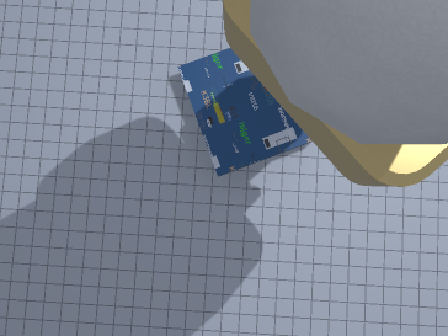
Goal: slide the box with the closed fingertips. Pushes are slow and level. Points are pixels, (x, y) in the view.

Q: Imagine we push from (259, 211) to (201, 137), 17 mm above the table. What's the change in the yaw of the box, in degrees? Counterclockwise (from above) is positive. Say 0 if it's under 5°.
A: -32
